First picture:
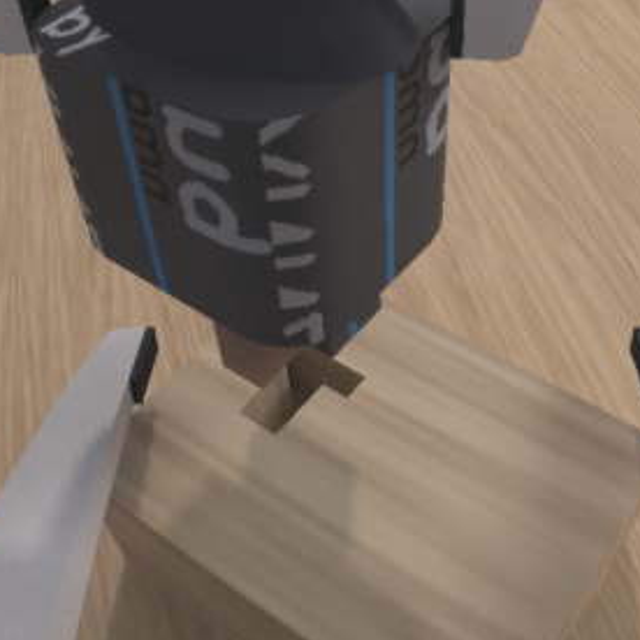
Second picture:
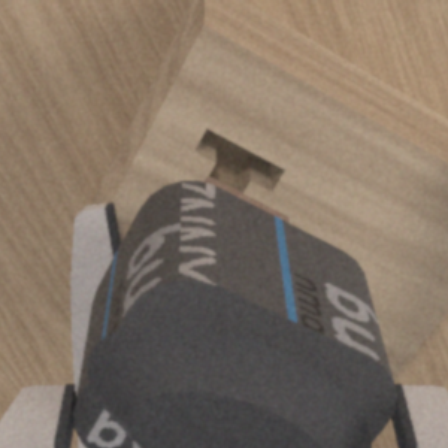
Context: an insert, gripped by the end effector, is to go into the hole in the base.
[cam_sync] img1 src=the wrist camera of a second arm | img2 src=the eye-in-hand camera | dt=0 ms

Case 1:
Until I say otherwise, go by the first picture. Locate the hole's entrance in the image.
x=291, y=387

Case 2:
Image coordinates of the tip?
x=279, y=343

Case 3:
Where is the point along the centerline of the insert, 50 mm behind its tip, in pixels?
x=246, y=95

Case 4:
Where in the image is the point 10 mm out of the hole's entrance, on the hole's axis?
x=285, y=353

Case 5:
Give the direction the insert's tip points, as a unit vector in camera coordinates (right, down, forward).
[0.01, 0.63, 0.78]

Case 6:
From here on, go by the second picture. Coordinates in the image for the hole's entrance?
x=224, y=186

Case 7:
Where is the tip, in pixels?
x=225, y=231

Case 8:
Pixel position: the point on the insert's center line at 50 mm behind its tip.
x=232, y=365

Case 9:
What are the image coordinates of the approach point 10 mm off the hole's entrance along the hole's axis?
x=225, y=206

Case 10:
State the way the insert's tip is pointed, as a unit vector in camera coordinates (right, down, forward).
[-0.01, -0.63, 0.78]

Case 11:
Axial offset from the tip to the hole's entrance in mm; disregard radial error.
16 mm

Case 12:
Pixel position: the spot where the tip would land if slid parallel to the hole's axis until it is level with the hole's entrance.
x=225, y=198

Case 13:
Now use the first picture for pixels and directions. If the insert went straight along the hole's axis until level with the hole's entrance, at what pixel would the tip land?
x=288, y=400

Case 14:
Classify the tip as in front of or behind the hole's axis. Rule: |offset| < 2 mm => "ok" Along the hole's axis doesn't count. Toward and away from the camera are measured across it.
In front

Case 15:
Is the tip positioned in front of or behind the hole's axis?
In front

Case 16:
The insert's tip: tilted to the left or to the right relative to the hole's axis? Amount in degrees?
Left, 1°

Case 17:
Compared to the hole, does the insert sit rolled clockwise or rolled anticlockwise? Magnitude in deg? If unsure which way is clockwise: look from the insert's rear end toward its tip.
0°

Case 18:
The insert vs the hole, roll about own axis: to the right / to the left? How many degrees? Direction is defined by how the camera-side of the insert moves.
0°
